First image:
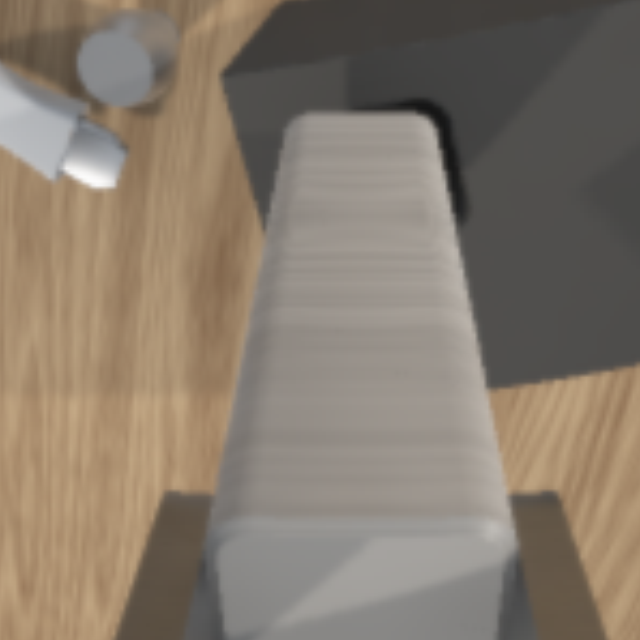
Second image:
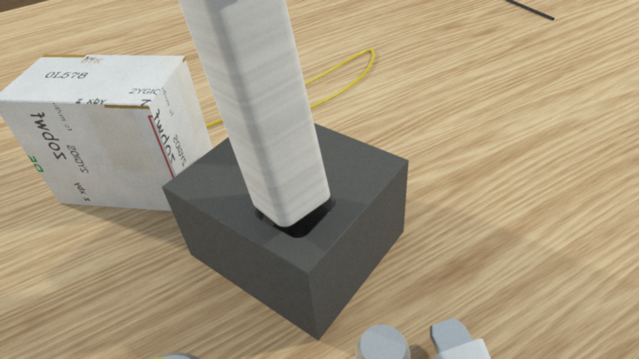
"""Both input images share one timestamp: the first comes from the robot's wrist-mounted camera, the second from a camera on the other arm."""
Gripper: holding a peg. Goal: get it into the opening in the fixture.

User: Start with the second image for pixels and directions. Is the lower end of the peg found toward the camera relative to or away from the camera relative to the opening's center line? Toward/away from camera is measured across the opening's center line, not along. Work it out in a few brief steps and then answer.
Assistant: The second image: leading end at (291, 200), opening at (295, 207)
The first image: leading end at (360, 178), opening at (385, 174)
Let g be the gap along the axis, d the offset away from the second image's camera, and s the offset to the right in the second image
s ≈ -1.0 mm
In the second image it looks 2.8 mm out along the axis: 0.69 g + 0.72 d = 2.8
In the first image it looks -3.8 mm across the axis (right is positive): 0.95 d - 0.3 s = -3.8
Solving: g = 8.6 mm, d = -4.3 mm
Answer: toward
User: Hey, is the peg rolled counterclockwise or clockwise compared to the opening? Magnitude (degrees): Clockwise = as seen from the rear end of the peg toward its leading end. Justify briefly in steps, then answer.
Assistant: Across its leading end, its midline runs from (269, 215) to (313, 186)
Matched to the opening, that would run from (273, 218) to (309, 184)
So it's rolled about 13° clockwise
Answer: clockwise, 13°
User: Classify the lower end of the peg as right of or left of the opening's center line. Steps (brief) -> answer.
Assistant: Leading end at (291, 200), opening at (295, 207)
Gap along the axis ≈ 8.5 mm
Pushed straight in, it lands at (294, 214)
Its miss has a component of 2.5 px left
Scale that way ≈ 2.42 px/mm
Offset = 2.5 / 2.42 = 1.0 mm
Answer: left
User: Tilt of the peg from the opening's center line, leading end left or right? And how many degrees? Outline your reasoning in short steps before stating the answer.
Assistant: Leading end at (291, 200)
50 mm back along its center line: (258, 89)
If it were straight, that would be at (273, 94)
The difference has a component of 14.4 px left
At about 3.04 px/mm, that's 14.4 / 3.04 = 4.7 mm
Its rear end leans asin(4.7 / 50) = 5° that way, so its leading end points right
Answer: right, 5°
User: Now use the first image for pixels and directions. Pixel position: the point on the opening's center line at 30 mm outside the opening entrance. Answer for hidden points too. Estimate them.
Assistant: (361, 256)
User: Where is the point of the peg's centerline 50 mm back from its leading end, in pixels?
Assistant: (360, 335)
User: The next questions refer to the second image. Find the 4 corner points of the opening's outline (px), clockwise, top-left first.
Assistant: (252, 213), (291, 177), (338, 200), (300, 240)
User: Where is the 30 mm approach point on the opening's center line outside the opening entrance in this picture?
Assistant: (286, 152)
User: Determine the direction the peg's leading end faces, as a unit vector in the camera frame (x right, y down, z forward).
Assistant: [0.19, 0.77, 0.61]
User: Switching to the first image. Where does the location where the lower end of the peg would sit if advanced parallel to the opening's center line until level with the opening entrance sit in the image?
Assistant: (367, 158)
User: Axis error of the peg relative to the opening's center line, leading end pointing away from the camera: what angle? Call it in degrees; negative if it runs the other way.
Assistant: 4
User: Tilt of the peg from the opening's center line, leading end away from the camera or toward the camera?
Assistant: away
